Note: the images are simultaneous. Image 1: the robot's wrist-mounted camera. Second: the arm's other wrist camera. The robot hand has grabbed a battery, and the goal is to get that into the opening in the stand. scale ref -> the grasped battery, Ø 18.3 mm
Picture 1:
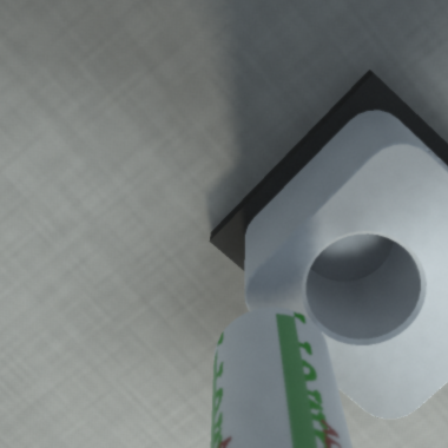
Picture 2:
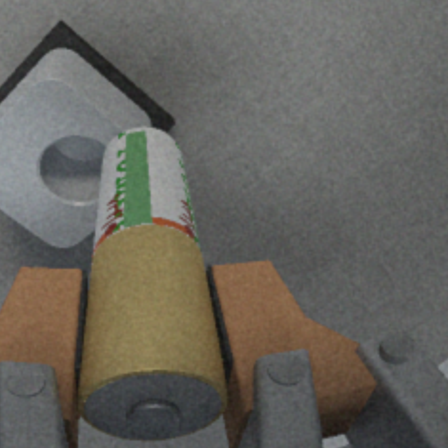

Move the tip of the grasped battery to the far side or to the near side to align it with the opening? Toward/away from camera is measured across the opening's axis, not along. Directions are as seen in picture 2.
Far side

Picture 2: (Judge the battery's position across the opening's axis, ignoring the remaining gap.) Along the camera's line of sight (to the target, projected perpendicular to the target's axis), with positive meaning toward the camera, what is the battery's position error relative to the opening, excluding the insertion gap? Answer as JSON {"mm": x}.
{"mm": 8.2}

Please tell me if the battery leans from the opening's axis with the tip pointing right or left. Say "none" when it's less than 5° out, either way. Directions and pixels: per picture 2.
none

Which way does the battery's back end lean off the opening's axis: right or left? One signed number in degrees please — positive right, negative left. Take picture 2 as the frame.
-1.6

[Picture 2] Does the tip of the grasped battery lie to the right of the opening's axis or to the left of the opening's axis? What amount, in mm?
Right, 15.6 mm

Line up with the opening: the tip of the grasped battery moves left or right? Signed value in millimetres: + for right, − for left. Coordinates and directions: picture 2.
-15.6

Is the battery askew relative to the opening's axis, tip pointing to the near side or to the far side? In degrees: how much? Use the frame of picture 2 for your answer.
Far side, 0.9°
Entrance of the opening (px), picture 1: [364, 289]
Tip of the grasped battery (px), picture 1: [271, 357]
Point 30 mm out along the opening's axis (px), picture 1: [403, 400]
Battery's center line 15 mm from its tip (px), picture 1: [277, 419]
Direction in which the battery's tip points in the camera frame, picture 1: [-0.03, -0.25, 0.97]
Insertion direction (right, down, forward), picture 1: [0.00, -0.24, 0.97]
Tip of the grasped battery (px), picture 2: [142, 161]
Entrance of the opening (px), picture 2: [77, 172]
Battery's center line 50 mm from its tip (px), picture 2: [150, 326]
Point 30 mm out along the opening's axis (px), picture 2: [67, 248]
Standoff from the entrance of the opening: 8.1 mm
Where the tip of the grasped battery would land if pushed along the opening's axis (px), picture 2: [141, 145]
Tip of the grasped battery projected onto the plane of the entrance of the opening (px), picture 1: [269, 331]

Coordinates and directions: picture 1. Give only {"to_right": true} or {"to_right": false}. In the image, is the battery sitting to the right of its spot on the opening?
{"to_right": false}

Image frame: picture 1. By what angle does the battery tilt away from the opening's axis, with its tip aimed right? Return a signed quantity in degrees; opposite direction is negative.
-1.4

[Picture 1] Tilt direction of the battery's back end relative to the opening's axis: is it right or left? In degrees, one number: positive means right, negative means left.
1.4

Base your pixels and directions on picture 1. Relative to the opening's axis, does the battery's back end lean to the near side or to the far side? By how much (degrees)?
Far side, 1.2°
